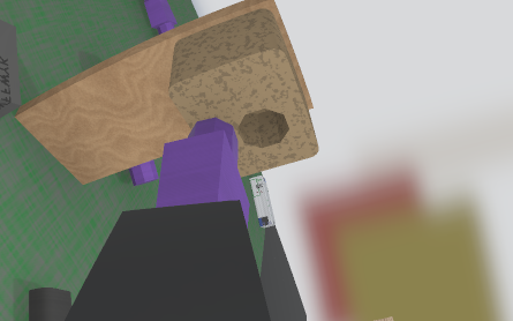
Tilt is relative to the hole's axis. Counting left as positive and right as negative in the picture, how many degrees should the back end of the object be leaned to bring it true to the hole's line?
-3°
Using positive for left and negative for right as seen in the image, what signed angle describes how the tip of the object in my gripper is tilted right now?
-3°
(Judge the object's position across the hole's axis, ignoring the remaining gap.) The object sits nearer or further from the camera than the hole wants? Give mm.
Nearer, 3 mm.
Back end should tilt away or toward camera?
away
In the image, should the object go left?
No
